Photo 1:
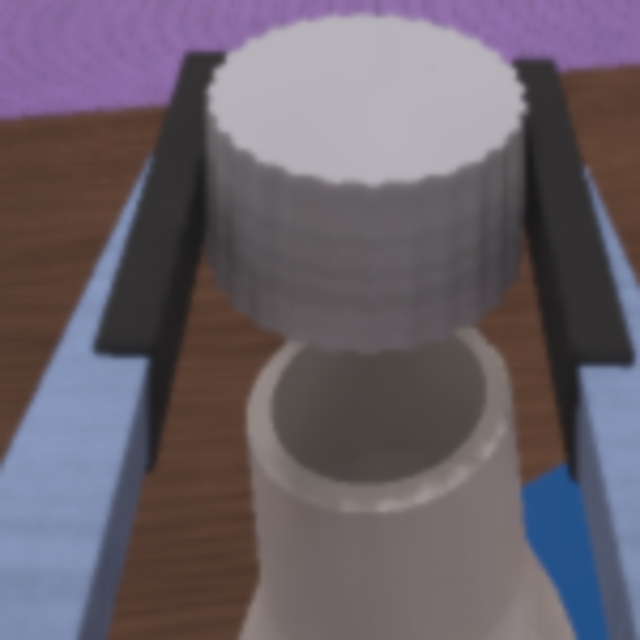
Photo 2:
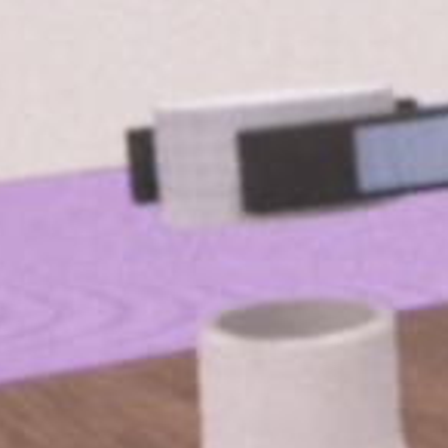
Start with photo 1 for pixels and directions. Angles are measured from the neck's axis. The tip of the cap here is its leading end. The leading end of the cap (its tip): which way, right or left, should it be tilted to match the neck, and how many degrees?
Right, 6°
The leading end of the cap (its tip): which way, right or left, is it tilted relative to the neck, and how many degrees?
Left, 6°
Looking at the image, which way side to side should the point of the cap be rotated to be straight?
Right
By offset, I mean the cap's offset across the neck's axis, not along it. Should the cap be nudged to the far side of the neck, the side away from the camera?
No
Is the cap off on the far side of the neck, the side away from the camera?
Yes
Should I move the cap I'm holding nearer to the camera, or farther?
I should move it nearer.
